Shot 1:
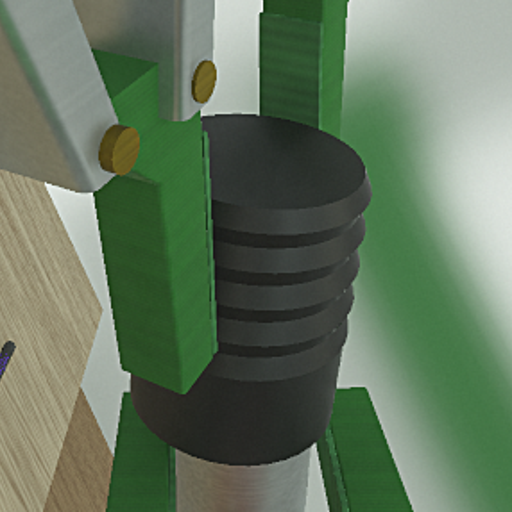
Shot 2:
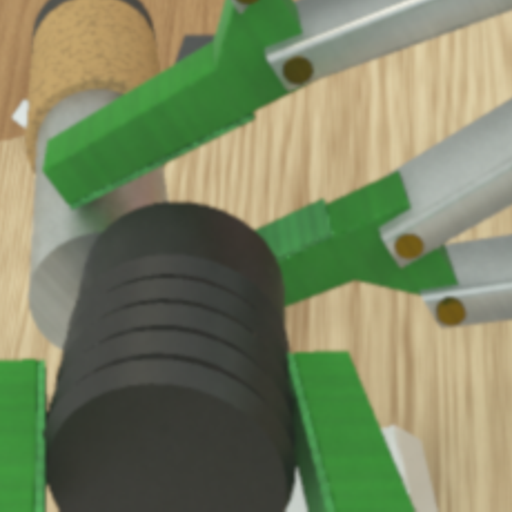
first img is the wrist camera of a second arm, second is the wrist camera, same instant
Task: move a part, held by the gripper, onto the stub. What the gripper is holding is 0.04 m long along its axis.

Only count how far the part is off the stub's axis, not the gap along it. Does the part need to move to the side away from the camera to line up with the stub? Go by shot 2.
Yes
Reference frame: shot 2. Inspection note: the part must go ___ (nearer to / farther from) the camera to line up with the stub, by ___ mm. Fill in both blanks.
Farther from, 2.3 mm
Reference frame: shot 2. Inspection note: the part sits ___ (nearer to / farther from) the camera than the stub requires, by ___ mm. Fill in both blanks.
Nearer to, 2.3 mm
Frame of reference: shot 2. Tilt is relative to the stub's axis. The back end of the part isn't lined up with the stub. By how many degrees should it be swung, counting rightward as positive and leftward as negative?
+8°
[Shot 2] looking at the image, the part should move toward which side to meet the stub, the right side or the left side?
the left side
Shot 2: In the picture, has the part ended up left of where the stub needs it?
No
